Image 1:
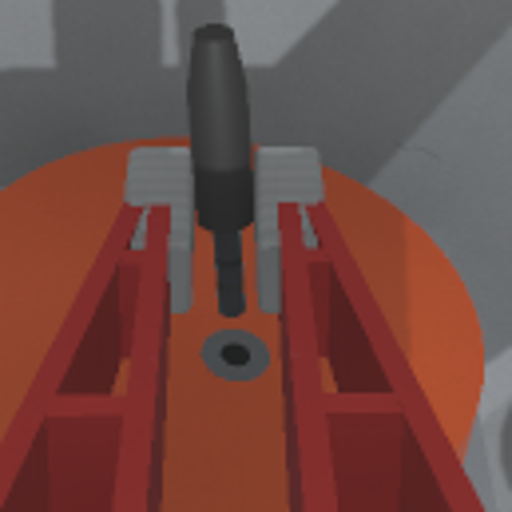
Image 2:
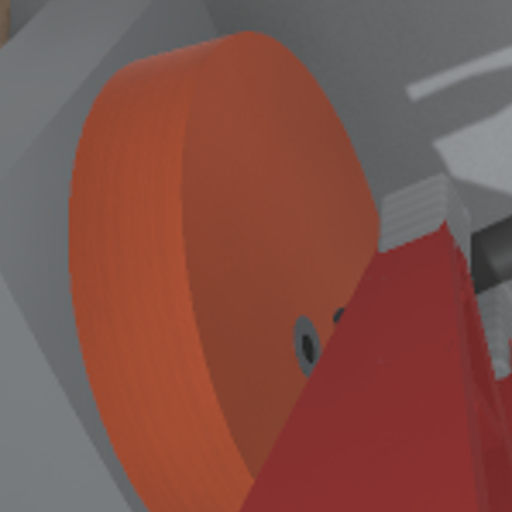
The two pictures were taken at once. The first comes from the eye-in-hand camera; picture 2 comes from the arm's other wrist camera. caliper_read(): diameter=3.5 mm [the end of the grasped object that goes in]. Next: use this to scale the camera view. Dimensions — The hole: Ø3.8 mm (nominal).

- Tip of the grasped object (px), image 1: (232, 312)
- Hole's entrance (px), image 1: (235, 354)
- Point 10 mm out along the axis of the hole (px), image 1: (245, 292)
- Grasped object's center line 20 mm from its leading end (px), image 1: (222, 173)
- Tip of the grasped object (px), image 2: (338, 323)
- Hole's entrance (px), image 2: (308, 348)
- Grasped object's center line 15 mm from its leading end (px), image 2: (440, 279)
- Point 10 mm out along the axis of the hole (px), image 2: (380, 334)
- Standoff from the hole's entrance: 4.0 mm
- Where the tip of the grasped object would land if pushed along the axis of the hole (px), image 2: (310, 329)
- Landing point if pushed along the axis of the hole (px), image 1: (228, 336)
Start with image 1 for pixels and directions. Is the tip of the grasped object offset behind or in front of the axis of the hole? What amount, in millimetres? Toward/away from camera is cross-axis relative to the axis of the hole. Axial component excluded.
Behind, 2.9 mm
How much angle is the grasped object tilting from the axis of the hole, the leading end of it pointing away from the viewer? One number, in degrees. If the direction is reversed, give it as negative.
-4.3
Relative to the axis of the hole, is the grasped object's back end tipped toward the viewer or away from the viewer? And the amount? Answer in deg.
Away, 4.3°
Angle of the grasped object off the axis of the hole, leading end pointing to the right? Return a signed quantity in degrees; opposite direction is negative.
10.5
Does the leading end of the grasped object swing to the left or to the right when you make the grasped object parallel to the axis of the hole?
Left
